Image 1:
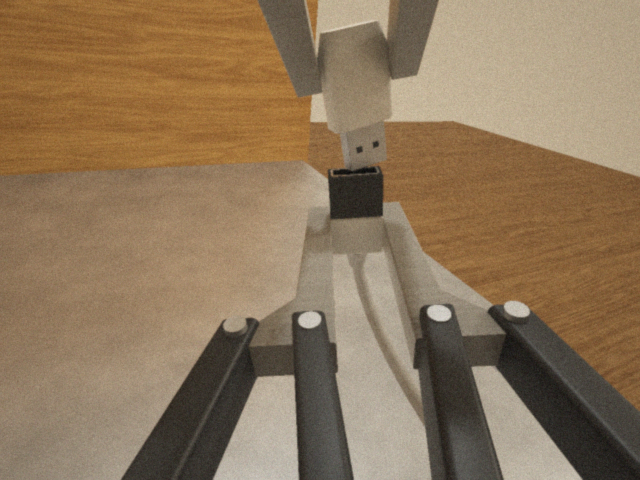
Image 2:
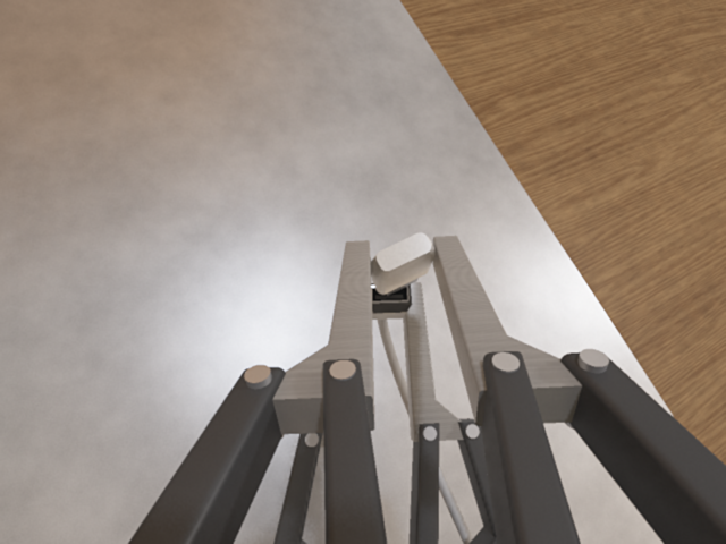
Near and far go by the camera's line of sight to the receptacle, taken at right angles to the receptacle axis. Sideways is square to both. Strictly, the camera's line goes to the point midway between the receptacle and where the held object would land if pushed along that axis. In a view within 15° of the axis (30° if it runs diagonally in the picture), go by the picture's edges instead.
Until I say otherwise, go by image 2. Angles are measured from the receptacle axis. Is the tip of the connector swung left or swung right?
It's swung right.
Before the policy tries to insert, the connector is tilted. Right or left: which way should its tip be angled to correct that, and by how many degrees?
Left, 4 degrees
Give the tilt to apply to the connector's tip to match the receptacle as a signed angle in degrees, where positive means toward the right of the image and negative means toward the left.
-4°
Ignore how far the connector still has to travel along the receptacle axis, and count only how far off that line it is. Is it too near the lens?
No
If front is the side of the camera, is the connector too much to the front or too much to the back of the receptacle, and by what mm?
Too much to the back, 5.0 mm.
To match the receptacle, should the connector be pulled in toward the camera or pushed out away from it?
Pulled in
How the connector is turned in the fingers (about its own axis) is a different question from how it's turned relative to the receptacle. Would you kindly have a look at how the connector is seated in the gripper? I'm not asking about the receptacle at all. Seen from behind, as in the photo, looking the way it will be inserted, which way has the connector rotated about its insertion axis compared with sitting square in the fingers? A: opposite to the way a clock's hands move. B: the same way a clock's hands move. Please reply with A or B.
A
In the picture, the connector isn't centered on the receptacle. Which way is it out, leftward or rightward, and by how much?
Rightward, 1.5 mm
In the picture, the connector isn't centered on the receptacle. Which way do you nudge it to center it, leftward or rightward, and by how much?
Leftward, 1.5 mm
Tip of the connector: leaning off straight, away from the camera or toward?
Away
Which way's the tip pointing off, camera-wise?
Away from the camera.
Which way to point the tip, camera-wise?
Toward the camera.
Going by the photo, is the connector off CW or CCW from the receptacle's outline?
It's off 23° CCW.
